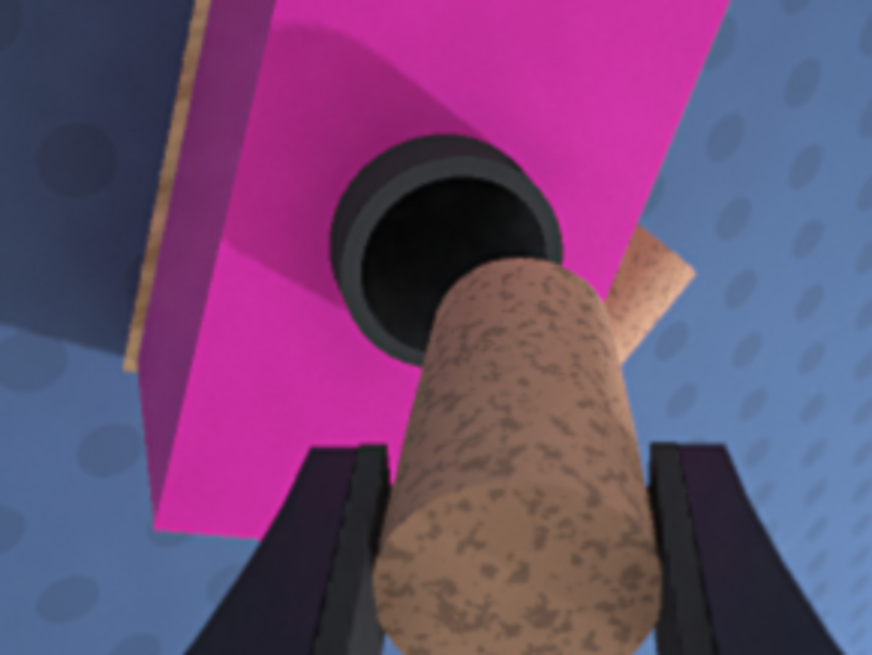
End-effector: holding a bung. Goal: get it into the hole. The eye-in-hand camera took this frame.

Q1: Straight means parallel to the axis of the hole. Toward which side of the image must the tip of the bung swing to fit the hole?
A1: Left

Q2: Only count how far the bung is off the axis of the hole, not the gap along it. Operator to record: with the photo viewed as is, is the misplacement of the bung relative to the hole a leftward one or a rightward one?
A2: Rightward

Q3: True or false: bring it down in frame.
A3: False

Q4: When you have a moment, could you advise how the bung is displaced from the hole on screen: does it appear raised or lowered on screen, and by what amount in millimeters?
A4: Lowered, 3.0 mm

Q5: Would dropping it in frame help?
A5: No
